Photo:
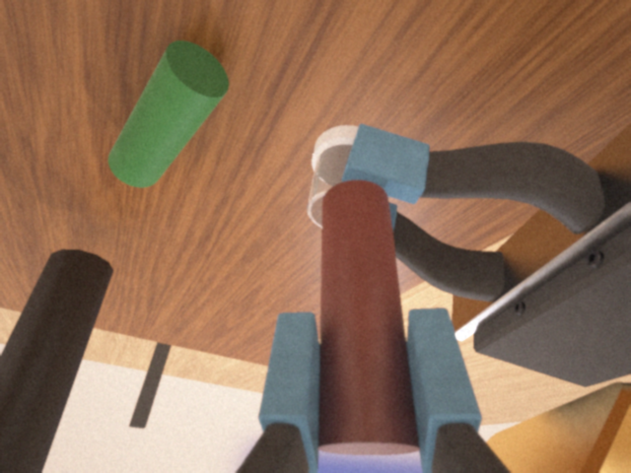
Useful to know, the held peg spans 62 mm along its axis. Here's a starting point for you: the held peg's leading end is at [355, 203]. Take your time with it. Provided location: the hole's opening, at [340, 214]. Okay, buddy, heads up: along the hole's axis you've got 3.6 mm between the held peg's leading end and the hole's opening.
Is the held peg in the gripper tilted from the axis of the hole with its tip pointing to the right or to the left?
Left
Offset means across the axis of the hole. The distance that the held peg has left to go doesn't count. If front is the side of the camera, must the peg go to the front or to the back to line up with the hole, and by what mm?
To the back, 10.3 mm.
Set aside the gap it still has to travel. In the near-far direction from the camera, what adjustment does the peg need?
Move it farther from the camera.
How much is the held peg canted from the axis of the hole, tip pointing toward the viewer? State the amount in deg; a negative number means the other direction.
-1
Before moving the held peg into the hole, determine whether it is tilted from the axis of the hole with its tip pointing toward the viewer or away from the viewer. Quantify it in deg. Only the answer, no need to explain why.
Away, 1 deg
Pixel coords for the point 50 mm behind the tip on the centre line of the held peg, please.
[364, 384]
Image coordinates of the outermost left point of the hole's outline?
[310, 210]
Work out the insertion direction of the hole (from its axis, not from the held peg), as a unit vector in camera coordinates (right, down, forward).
[0.13, -0.81, 0.57]
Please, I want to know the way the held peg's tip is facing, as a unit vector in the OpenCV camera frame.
[0.02, -0.80, 0.59]
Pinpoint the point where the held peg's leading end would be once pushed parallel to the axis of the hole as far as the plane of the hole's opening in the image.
[356, 193]
